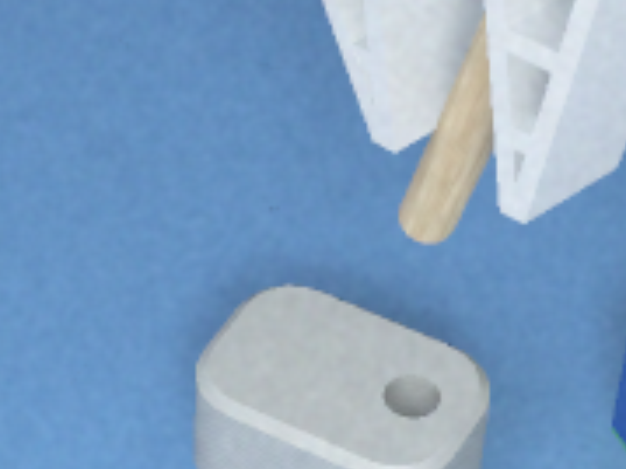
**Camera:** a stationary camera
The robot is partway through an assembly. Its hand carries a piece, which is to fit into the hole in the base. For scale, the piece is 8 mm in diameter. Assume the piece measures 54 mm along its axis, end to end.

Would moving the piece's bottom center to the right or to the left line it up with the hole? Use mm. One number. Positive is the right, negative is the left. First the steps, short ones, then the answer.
Bottom at [427, 216], hole at [411, 396]
Gap along the axis ≈ 37.6 mm
Pushed straight in, it lands at [408, 399]
Its miss has a component of 3.4 px to the left
Scale that way ≈ 6.93 px/mm
Offset = 3.4 / 6.93 = 0.5 mm
Final answer: 0.5

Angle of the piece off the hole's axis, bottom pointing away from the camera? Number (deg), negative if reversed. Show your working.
Bottom at [427, 216]
30 mm back along its center line: [473, 116]
If it were straight, that would be at [445, 49]
The difference has a component of 52.8 px nearer to the camera
At about 5.42 px/mm, that's 52.8 / 5.42 = 9.7 mm
Its upper end leans asin(9.7 / 30) = 19° that way, so its bottom points further from the camera
Final answer: 19
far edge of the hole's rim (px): [414, 375]
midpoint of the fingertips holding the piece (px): [492, 154]
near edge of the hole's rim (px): [409, 417]
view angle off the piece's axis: 27 degrees
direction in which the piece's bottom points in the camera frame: [-0.04, 0.31, 0.95]
